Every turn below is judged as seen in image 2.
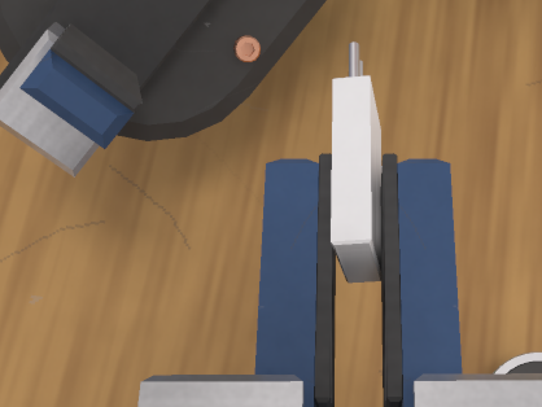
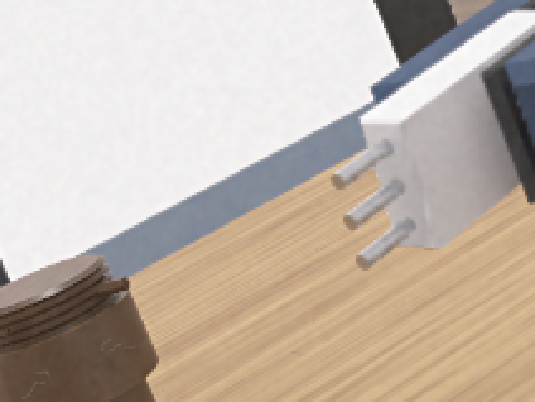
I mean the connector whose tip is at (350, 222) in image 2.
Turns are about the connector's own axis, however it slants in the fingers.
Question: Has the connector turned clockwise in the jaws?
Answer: Yes
